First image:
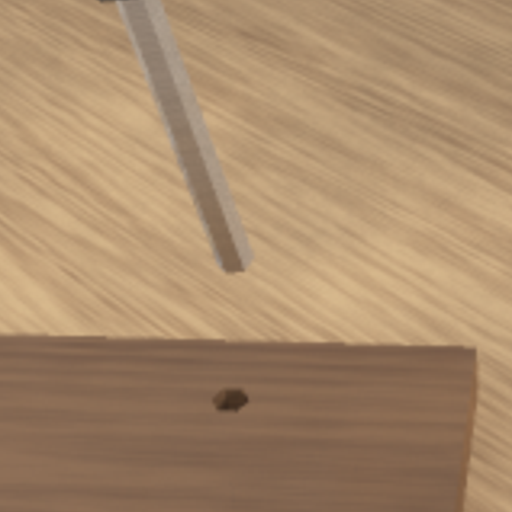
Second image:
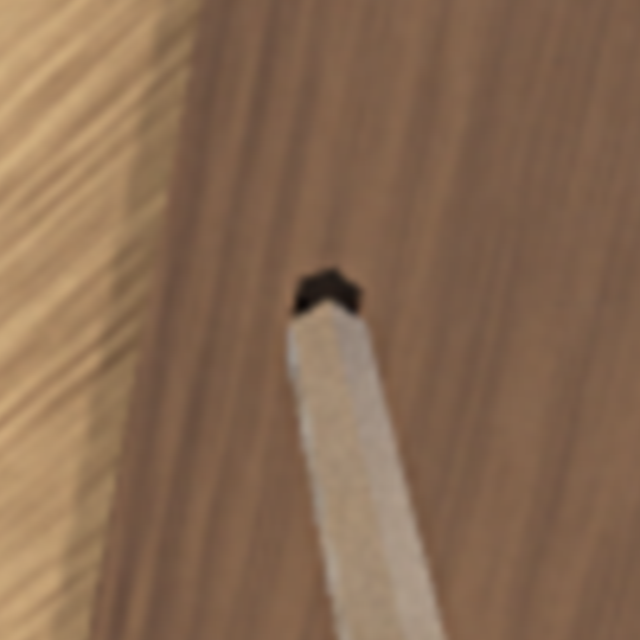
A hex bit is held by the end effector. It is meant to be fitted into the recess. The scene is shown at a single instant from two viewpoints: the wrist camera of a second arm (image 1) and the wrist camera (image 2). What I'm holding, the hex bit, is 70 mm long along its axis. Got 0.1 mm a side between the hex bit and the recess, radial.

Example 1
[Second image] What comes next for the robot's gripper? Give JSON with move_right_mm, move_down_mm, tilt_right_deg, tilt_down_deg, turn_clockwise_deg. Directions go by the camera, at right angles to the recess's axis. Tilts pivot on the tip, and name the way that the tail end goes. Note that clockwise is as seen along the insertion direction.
{"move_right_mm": -0.9, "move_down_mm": 4.4, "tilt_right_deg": -7, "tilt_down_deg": -7, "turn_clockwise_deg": 8}
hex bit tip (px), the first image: [236, 262]
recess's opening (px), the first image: [230, 400]
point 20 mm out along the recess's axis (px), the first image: [212, 299]
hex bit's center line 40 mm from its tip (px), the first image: [157, 53]
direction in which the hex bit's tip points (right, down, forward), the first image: [0.22, 0.73, 0.65]
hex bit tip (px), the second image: [326, 339]
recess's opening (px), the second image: [327, 303]
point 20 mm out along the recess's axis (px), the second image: [316, 374]
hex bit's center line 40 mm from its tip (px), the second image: [388, 630]
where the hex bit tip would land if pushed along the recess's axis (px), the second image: [339, 247]
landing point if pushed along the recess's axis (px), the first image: [259, 401]
